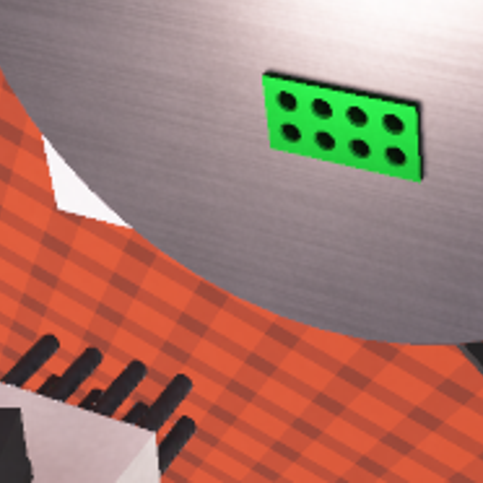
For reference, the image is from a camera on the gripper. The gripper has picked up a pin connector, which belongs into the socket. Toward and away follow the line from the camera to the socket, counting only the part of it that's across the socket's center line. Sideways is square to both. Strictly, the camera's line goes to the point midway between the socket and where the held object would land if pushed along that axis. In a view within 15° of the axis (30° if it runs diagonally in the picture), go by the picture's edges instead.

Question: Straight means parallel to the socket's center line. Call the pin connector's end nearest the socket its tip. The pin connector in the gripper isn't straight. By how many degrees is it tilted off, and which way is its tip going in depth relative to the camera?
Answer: 5°, tip away from the camera
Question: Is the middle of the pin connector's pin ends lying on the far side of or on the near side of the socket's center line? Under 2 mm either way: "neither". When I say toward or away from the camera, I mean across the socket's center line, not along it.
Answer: near side
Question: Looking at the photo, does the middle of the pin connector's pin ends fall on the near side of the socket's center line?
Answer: yes
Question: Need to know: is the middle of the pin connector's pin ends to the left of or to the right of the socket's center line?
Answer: left
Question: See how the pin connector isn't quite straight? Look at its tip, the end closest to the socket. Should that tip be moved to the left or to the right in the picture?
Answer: Left
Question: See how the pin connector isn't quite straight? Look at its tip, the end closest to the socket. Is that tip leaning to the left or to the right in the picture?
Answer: Right
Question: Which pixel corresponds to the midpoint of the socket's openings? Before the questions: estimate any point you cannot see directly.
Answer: (340, 128)
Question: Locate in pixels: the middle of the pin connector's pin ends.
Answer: (118, 382)
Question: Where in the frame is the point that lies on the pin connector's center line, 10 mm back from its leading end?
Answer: (53, 457)
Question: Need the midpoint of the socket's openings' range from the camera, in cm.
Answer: 17.2 cm
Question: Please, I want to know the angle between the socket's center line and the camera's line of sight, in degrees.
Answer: 46 degrees
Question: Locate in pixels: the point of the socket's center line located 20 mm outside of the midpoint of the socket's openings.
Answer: (265, 229)
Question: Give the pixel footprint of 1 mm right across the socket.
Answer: 7.7
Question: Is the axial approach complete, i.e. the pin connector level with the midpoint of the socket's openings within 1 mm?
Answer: no
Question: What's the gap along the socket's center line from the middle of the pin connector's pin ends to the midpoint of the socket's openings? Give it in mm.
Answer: 47.9 mm
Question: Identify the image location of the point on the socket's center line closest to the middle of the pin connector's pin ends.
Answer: (127, 412)
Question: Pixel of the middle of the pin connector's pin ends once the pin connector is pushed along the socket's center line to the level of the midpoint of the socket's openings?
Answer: (335, 103)
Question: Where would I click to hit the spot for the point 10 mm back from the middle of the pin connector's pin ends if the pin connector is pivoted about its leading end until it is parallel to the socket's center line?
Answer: (54, 464)
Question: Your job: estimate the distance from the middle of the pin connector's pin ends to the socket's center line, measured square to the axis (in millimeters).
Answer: 4.0 mm
